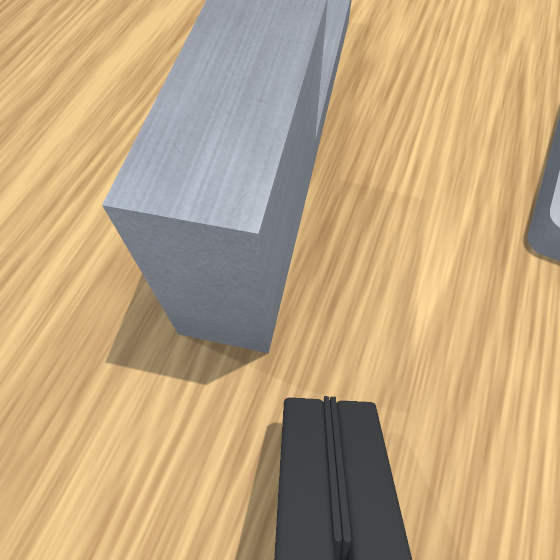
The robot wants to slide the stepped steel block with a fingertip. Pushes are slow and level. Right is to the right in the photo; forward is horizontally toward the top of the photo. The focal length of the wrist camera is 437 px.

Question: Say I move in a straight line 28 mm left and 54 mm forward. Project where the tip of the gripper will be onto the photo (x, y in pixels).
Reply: (225, 248)

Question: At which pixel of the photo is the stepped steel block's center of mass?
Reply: (263, 144)

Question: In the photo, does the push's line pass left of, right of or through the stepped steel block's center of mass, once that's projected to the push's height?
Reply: Left of it

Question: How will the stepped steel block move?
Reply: It slides, and turns clockwise by about 15° (seen from above).
